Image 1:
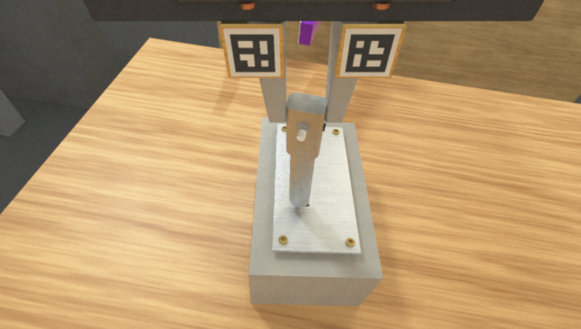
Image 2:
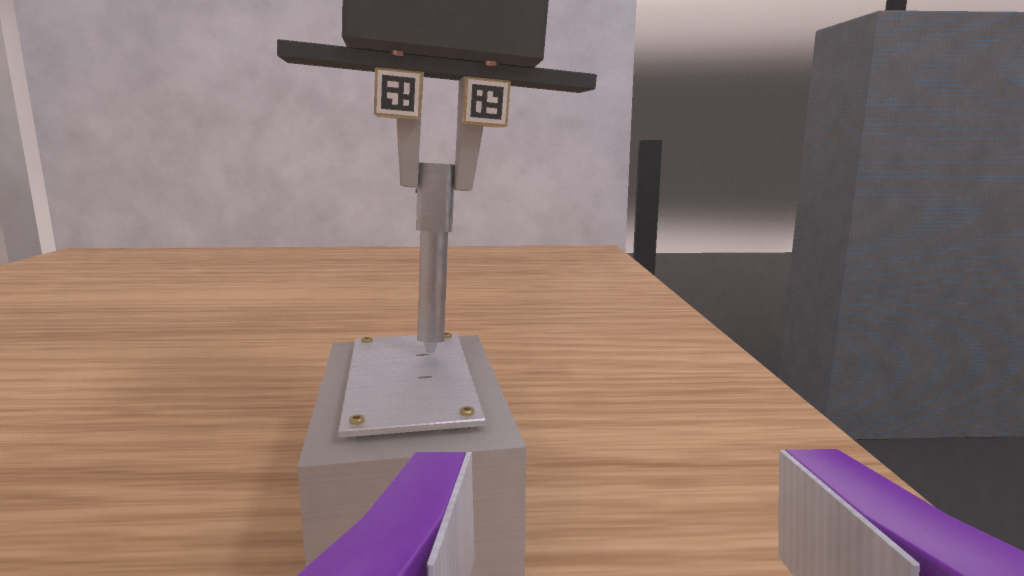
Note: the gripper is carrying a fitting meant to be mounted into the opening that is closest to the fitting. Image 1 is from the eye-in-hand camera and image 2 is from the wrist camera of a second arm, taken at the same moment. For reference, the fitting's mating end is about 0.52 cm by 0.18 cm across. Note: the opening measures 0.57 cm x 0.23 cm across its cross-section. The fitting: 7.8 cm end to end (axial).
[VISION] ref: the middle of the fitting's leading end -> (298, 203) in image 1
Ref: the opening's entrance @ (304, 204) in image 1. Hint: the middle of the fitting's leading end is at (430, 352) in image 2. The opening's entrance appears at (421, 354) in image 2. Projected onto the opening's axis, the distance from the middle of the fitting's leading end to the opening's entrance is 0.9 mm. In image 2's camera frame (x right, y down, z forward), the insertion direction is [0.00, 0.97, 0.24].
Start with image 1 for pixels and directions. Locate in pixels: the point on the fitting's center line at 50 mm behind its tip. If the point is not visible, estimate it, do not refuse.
(303, 150)
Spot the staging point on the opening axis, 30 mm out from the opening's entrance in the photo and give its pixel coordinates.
(311, 172)
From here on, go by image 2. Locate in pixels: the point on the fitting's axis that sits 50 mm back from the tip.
(434, 234)
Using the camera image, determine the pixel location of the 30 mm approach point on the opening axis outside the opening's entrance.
(419, 285)
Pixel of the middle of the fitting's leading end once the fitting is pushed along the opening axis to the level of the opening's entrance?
(430, 354)
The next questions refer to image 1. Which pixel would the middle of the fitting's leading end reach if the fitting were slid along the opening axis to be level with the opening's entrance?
(298, 204)
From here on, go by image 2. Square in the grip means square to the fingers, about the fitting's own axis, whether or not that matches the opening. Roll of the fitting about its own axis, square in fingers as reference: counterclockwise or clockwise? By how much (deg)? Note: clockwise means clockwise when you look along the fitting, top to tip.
Unclear from this view: somewhere between 21° clockwise and 9° counterclockwise. I'd look again from closer, or from another side.
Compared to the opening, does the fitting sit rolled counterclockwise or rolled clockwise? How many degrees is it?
Can't tell exactly from this view: somewhere between 37° clockwise and 7° clockwise. I'd look again from closer, or from another side.
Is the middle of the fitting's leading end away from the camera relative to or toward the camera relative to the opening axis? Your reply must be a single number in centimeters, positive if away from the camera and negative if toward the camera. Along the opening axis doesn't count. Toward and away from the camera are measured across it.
0.03
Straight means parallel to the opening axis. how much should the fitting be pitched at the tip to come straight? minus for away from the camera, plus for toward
-4°
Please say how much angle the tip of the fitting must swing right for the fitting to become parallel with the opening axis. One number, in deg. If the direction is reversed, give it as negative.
4
